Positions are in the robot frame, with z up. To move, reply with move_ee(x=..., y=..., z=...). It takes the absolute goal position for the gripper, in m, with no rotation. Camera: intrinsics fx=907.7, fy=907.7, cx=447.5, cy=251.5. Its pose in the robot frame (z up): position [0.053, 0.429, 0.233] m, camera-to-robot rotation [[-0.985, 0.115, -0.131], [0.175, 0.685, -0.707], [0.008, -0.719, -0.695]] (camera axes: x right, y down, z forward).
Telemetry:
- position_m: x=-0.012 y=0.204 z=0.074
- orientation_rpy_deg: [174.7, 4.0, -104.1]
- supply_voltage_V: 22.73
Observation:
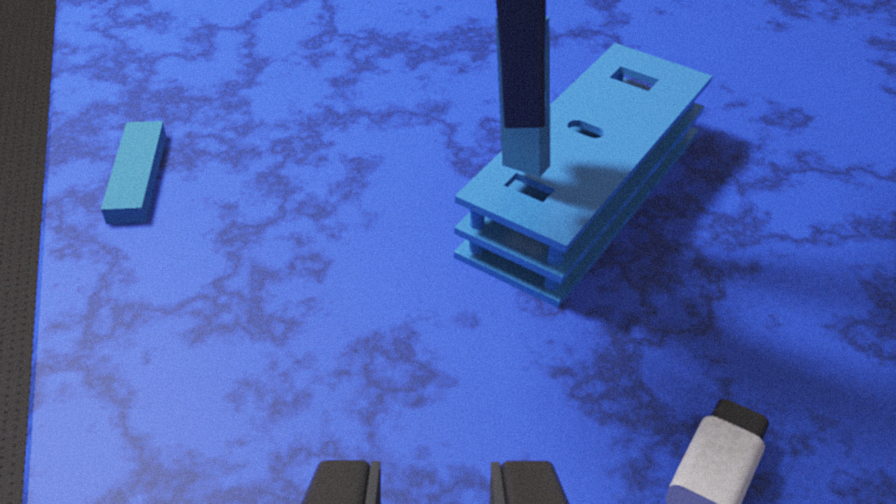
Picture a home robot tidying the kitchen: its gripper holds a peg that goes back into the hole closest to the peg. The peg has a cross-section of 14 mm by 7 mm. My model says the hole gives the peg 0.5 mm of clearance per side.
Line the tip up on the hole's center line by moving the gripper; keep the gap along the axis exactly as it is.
move_ee(x=-0.013, y=0.207, z=0.074)
